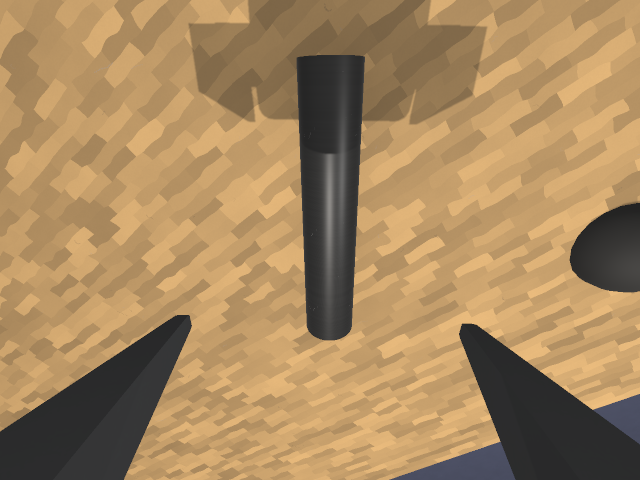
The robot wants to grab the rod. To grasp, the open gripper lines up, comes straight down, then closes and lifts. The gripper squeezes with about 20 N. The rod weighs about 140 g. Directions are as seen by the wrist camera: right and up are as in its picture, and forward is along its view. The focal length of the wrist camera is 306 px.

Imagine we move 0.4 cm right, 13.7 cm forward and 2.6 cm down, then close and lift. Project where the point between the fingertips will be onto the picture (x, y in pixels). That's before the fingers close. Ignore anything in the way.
(327, 308)

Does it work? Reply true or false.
true

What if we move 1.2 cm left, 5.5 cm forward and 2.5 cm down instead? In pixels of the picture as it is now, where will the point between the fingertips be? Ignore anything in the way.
(298, 344)

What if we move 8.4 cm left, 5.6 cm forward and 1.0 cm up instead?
(148, 272)
